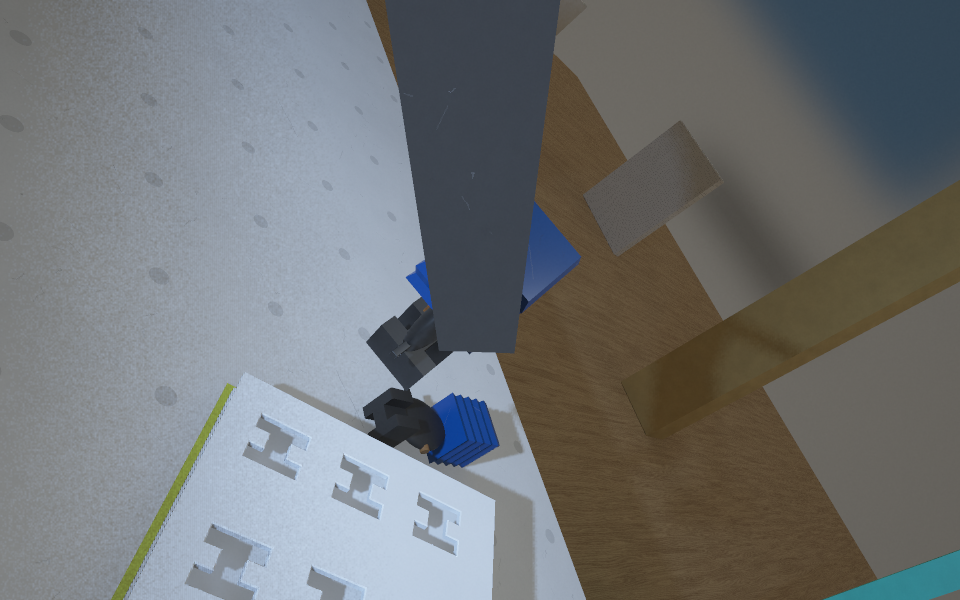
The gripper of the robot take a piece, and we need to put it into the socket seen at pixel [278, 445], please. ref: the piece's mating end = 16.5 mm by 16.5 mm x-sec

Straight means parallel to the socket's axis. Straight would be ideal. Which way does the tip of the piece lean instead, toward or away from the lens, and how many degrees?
Away from the lens, 20°
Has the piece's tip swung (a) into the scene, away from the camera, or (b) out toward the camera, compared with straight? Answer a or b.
a
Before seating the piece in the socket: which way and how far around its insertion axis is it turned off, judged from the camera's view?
clockwise 27°
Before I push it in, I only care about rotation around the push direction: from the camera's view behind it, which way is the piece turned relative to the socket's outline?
Clockwise
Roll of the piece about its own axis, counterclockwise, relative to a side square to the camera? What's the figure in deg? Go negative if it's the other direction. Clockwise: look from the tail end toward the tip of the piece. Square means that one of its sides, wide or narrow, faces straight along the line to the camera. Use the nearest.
-5
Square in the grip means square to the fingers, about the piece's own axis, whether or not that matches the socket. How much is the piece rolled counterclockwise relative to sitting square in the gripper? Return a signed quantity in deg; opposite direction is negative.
-28
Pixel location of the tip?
[405, 351]
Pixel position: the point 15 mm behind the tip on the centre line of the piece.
[430, 328]
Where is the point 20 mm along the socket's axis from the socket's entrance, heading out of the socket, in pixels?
[308, 408]
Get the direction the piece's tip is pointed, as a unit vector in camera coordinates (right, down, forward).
[-0.49, 0.44, 0.75]
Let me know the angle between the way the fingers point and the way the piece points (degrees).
37°
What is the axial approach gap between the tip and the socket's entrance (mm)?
56 mm
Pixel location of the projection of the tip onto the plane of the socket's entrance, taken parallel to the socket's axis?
[310, 460]
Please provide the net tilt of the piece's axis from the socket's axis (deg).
20°
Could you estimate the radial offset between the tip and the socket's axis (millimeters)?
11 mm
